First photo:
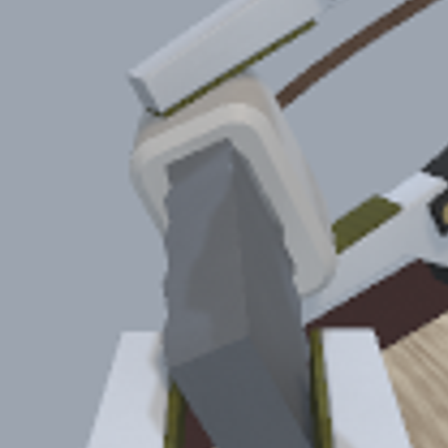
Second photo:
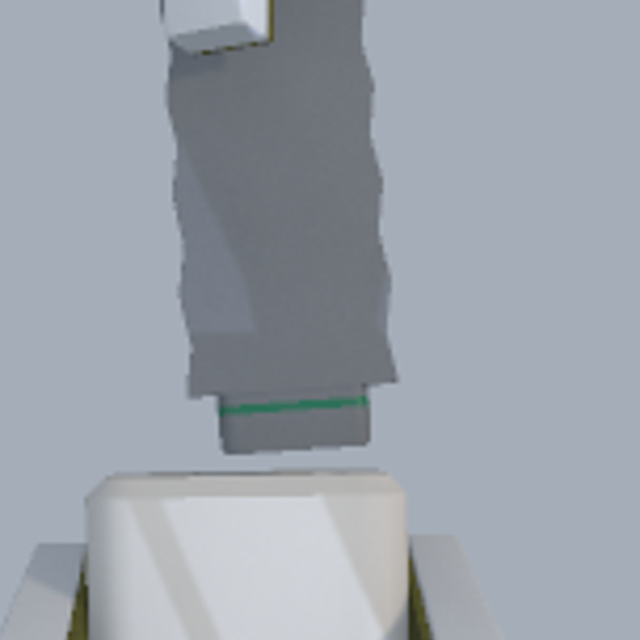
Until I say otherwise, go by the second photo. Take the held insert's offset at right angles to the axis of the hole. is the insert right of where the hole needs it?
yes

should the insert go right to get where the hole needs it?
no

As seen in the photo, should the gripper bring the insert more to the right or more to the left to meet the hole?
It should bring it more to the left.

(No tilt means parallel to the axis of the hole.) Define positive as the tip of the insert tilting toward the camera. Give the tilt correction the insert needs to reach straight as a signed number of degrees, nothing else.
2

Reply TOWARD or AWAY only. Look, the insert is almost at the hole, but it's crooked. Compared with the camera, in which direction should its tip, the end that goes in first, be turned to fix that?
TOWARD

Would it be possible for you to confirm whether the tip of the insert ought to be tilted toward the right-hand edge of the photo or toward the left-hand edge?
It ought to be tilted toward the left-hand edge.
